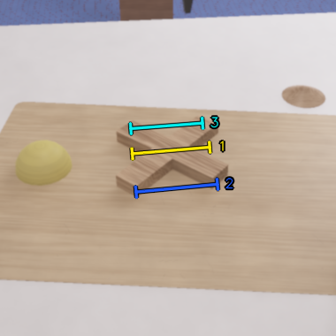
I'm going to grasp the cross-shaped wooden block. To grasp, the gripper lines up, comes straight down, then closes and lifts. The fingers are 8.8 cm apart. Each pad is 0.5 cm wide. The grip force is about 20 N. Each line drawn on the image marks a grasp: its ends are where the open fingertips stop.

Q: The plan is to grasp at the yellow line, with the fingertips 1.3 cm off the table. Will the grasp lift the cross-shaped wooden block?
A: Yes
